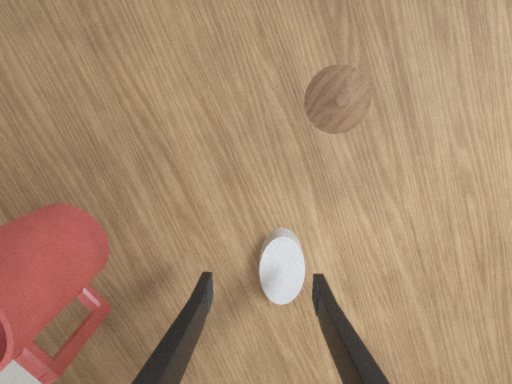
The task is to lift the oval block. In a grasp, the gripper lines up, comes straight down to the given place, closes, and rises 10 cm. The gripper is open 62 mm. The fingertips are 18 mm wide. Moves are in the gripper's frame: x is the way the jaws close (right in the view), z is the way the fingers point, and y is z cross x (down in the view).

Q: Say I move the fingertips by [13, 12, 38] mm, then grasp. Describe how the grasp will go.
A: The fingers miss it, and close on air.

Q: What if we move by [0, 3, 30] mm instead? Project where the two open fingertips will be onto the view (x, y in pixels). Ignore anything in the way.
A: [220, 263] and [305, 264]

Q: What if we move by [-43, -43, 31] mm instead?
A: [156, 202] and [245, 203]
